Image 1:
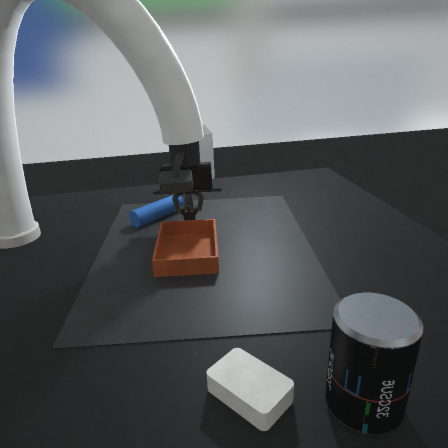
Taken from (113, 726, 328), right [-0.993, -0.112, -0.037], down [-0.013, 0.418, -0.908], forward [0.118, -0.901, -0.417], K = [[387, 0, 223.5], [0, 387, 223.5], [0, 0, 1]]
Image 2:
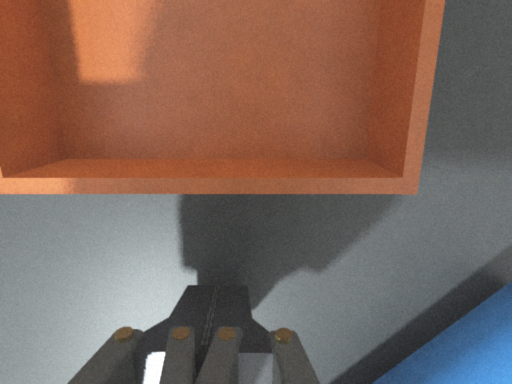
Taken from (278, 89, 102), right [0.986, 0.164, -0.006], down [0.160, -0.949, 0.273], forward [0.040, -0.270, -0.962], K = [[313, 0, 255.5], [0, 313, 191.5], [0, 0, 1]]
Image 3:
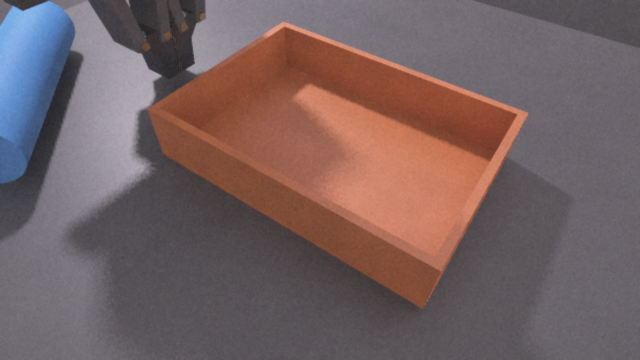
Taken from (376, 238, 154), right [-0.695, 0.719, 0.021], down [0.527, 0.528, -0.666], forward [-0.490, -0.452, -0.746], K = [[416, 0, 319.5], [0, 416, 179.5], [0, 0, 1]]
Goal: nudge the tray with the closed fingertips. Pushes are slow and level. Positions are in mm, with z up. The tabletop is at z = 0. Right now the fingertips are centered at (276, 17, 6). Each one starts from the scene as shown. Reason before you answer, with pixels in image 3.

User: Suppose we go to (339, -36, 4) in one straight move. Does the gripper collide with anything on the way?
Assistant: Path of the gripper's tip: (171, 66) to (33, 74)
Height above the table: 6 mm to 4 mm
After 40 mm, a finger hits the rod at (51, 52).
Answer: Yes.

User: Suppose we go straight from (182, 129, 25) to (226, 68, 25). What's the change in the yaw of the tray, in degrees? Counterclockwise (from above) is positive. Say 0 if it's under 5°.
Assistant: Center of mass: (337, 142)
Path: (412, 52) to (284, 40)
Looking along the push, its line passes 66 mm right of the center of mass.
Pushing on the right turns it counterclockwise.
Answer: 14
